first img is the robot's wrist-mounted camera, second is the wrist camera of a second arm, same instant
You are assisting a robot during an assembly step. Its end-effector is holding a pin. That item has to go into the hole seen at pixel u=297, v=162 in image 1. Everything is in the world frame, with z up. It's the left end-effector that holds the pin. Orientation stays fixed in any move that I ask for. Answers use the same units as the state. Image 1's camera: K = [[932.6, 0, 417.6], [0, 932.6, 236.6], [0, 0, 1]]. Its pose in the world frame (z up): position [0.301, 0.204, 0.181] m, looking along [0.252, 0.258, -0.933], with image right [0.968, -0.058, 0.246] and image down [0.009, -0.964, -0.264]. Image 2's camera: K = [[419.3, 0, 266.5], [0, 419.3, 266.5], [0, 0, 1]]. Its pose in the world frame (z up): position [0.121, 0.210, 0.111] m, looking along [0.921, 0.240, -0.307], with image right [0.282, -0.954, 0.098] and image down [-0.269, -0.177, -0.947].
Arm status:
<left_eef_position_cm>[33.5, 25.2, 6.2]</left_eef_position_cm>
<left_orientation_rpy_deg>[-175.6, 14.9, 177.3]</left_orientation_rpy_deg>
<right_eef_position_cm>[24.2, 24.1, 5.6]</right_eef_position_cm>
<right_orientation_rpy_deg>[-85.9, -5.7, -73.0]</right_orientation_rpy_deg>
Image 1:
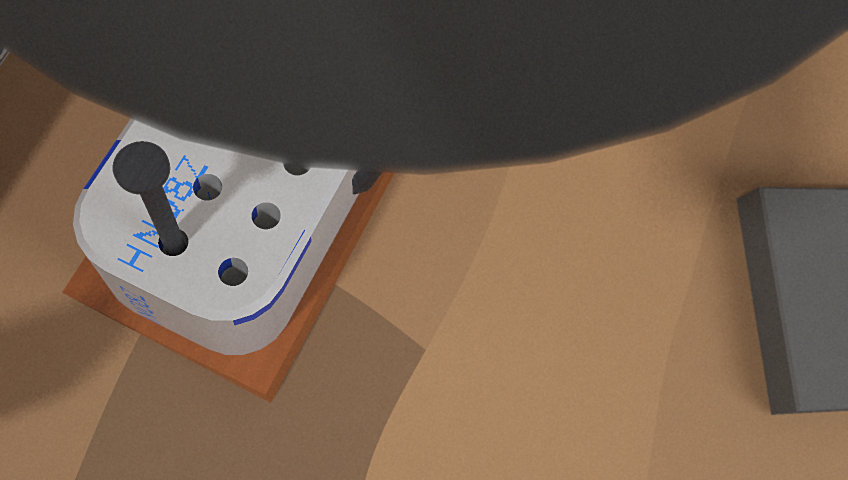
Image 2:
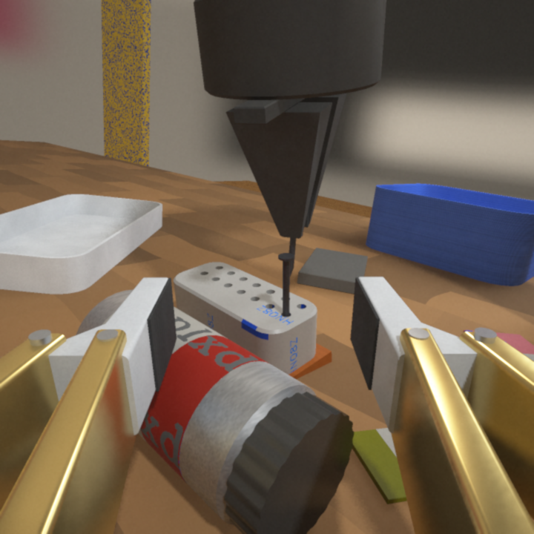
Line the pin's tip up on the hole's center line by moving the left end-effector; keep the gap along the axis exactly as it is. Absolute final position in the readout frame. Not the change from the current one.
[32.6, 26.0, 6.0]
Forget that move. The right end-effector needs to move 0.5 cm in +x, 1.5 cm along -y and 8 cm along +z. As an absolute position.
[24.7, 22.6, 13.6]
